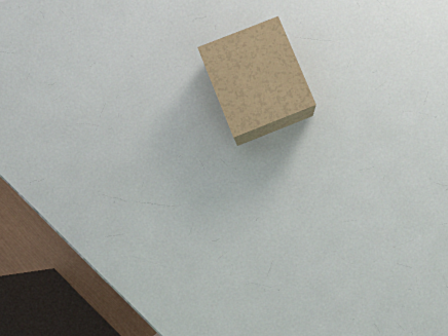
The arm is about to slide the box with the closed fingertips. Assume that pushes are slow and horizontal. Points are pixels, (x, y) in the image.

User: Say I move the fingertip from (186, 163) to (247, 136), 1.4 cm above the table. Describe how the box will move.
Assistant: It slides, and turns counterclockwise by about 15° (seen from above).

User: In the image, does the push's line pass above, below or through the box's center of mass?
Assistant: Below it

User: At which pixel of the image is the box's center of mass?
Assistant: (257, 82)
